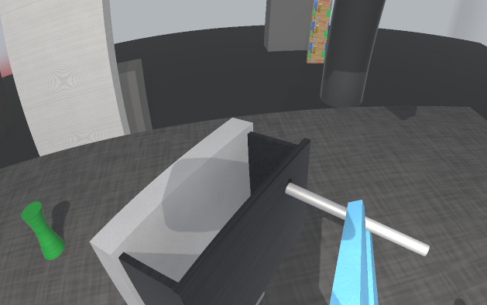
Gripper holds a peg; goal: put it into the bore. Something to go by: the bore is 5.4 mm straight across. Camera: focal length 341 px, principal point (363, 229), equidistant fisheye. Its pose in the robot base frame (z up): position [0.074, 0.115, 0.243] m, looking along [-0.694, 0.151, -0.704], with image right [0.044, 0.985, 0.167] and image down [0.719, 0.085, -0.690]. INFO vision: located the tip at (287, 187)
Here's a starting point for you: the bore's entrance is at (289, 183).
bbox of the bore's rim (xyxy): [286, 177, 291, 189]
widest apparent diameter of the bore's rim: 12 px
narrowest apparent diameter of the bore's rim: 4 px
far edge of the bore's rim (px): (291, 184)
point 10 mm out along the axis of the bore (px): (309, 190)
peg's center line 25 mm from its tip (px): (339, 211)
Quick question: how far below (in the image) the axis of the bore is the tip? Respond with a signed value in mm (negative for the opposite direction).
1.8
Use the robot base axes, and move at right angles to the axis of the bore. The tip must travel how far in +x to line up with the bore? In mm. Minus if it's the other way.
-2.5
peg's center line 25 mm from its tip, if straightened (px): (341, 205)
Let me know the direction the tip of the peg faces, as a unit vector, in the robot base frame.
[-0.35, -0.93, 0.12]
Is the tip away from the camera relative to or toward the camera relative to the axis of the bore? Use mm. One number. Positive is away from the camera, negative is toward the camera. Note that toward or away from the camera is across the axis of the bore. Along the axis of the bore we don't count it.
-1.9
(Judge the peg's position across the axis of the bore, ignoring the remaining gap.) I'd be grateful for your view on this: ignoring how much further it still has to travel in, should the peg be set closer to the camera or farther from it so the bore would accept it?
farther
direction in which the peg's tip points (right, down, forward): [-0.91, -0.41, 0.02]
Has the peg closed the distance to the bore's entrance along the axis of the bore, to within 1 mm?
yes
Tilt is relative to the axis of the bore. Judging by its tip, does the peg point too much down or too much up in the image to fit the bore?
up
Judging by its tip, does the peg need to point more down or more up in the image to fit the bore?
down
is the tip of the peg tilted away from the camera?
no
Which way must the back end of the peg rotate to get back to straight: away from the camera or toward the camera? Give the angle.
Toward the camera, 5°
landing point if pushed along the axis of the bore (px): (286, 187)
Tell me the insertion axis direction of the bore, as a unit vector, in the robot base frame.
[-0.35, -0.94, 0.00]
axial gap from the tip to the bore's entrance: 0.6 mm
